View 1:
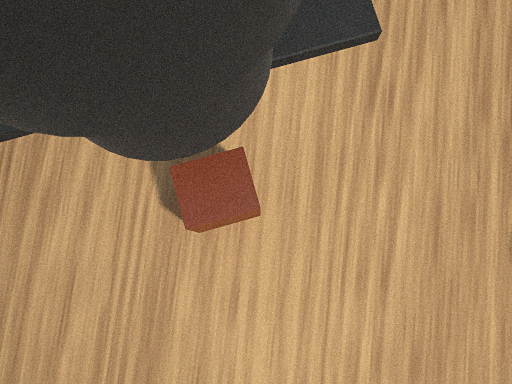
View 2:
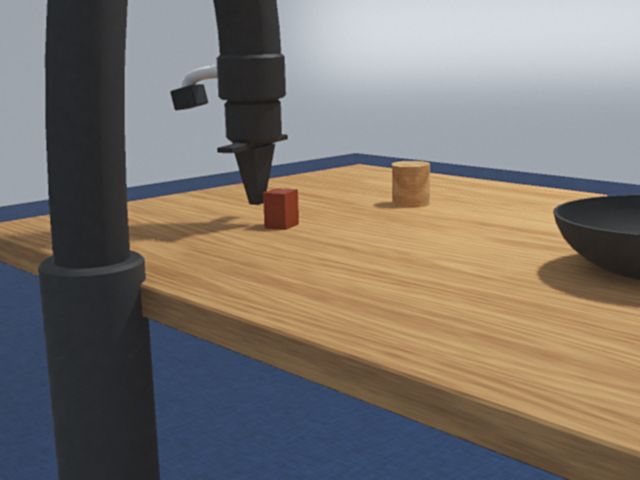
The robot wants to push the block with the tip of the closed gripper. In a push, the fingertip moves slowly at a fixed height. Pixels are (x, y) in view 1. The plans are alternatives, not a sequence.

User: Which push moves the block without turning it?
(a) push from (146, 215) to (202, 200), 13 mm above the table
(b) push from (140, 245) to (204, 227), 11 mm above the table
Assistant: (a)

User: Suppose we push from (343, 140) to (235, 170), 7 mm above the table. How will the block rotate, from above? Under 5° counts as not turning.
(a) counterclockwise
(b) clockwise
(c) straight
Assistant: a

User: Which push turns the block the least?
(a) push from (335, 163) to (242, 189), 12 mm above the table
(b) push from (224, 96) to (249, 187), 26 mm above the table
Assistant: (a)
